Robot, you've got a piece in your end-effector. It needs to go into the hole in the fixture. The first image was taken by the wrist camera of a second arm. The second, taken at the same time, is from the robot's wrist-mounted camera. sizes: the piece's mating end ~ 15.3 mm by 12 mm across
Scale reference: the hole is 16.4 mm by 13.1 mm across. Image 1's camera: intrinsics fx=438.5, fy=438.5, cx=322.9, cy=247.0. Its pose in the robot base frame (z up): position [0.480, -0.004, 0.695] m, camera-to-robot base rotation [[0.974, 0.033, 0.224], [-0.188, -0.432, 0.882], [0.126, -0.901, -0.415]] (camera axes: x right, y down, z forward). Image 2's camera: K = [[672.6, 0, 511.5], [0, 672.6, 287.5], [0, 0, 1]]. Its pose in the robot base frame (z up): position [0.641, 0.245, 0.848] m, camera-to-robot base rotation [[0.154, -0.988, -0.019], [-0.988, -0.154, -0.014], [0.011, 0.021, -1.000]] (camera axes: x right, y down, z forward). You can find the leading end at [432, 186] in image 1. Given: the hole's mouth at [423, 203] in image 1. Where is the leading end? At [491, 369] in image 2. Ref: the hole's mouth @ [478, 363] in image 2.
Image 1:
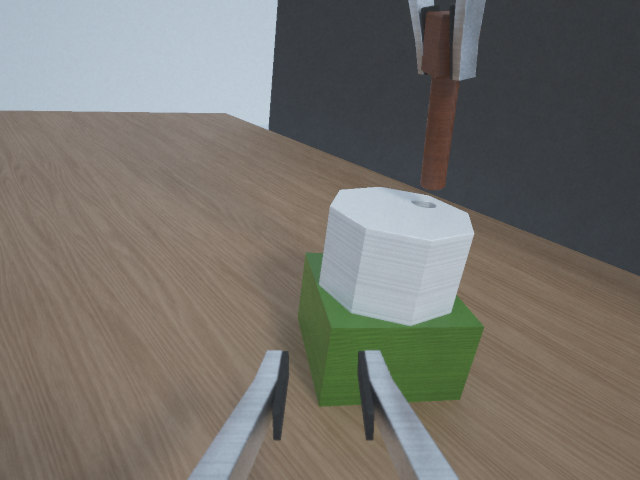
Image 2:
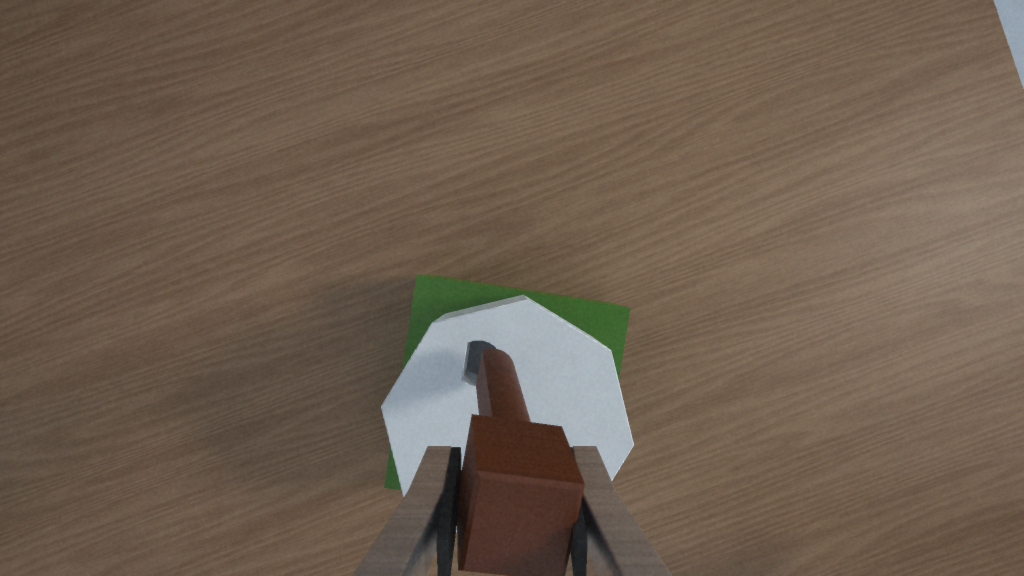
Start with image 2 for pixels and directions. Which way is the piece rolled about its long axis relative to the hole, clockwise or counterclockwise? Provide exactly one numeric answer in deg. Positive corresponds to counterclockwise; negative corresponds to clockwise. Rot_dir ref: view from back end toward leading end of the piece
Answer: -1

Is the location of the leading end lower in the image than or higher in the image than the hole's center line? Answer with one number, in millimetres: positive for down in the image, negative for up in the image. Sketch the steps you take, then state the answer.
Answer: Leading end at [491, 369], hole at [478, 363]
Gap along the axis ≈ 13.5 mm
Pushed straight in, it lands at [492, 364]
Its miss has a component of 0.7 px down in the image
Scale that way ≈ 2.81 px/mm
Offset = 0.7 / 2.81 = 0.2 mm
=> 0.2

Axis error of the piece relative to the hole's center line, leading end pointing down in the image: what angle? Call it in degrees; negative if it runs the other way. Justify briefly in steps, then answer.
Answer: Leading end at [491, 369]
50 mm back along its center line: [503, 430]
If it were straight, that would be at [488, 396]
The difference has a component of 34.6 px down in the image
At about 3.81 px/mm, that's 34.6 / 3.81 = 9.1 mm
Its back end leans asin(9.1 / 50) = 10° that way, so its leading end points up in the image
=> -10

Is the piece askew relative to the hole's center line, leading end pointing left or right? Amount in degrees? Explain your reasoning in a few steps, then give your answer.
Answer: Leading end at [491, 369]
50 mm back along its center line: [503, 430]
If it were straight, that would be at [488, 396]
The difference has a component of 14.9 px right
At about 3.83 px/mm, that's 14.9 / 3.83 = 3.9 mm
Its back end leans asin(3.9 / 50) = 4° that way, so its leading end points left
=> 4 degrees left

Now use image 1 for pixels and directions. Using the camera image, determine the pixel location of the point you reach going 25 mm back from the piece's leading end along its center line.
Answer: [437, 148]

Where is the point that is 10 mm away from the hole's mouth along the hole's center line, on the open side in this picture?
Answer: [427, 189]

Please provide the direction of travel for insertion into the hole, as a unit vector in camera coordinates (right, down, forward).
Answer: [-0.13, 0.90, 0.41]

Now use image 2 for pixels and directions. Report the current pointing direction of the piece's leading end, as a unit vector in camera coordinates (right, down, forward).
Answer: [-0.09, -0.20, 0.98]

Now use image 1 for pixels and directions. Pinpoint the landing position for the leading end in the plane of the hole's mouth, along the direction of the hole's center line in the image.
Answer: [427, 206]

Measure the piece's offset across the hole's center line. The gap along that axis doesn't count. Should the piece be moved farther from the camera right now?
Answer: Yes

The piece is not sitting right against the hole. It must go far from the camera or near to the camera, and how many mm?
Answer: Far from the camera, by 4.2 mm.
